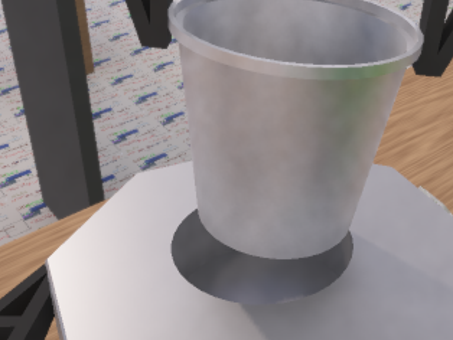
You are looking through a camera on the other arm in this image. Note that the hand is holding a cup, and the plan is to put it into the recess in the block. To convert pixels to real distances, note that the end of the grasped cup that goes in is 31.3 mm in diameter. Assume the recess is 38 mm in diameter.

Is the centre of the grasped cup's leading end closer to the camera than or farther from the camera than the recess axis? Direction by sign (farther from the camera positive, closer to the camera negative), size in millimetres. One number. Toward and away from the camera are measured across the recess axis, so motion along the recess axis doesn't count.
-0.2
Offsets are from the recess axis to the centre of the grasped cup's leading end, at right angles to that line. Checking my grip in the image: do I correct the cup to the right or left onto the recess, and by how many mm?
Left, 2.5 mm
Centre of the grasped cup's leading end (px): (274, 209)
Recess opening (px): (262, 240)
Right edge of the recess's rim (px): (352, 239)
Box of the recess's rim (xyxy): [171, 190, 353, 304]
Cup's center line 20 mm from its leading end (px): (284, 123)
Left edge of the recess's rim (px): (171, 240)
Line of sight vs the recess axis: 53°
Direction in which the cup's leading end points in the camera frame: [-0.10, 0.91, 0.41]
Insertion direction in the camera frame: [-0.01, 0.91, 0.41]
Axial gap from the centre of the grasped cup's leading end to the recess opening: 7.9 mm
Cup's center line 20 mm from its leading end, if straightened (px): (275, 122)
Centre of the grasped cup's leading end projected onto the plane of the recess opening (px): (274, 240)
